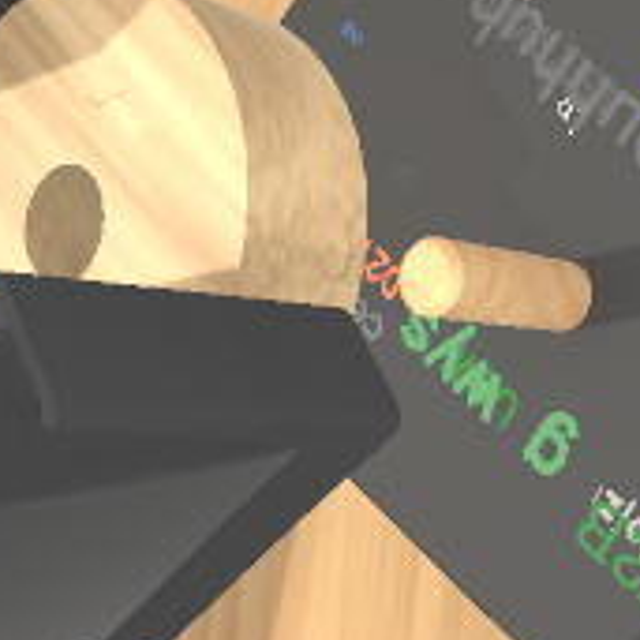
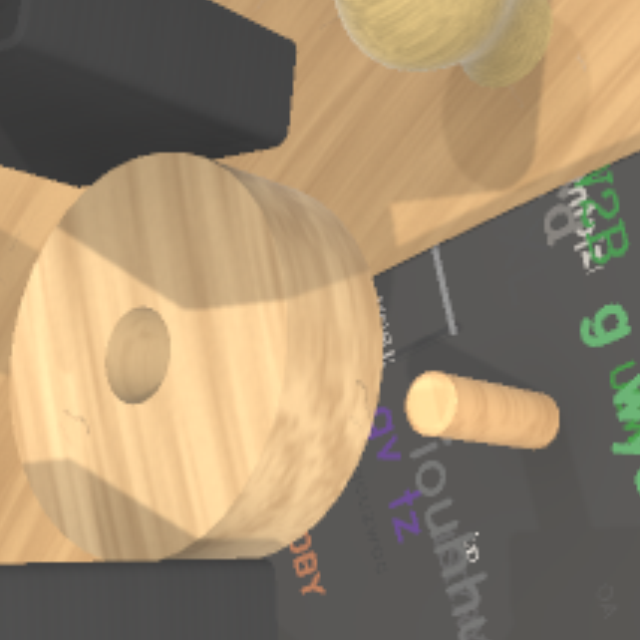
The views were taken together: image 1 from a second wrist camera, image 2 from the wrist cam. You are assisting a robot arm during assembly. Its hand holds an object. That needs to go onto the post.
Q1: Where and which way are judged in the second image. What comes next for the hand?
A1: It's lined up and straight, so slide it straight on.

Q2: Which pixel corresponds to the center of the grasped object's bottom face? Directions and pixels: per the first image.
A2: (190, 242)

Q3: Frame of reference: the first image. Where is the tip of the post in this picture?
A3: (426, 276)

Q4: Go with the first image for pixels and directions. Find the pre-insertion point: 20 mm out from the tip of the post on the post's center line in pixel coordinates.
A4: (294, 257)

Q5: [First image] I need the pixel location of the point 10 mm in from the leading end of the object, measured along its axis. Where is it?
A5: (102, 229)

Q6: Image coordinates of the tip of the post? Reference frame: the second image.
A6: (427, 402)

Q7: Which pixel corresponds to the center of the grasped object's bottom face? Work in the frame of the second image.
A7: (238, 371)

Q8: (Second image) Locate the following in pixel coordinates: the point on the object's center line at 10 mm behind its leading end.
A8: (168, 360)

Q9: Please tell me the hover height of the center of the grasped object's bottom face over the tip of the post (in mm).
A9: 33 mm

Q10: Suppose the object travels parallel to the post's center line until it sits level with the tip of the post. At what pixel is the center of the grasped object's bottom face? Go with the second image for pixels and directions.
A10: (427, 402)

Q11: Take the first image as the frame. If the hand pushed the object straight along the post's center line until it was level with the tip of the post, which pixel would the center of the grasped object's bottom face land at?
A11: (426, 276)

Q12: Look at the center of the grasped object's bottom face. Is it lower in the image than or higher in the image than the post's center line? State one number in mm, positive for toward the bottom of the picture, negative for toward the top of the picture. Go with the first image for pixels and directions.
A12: 0
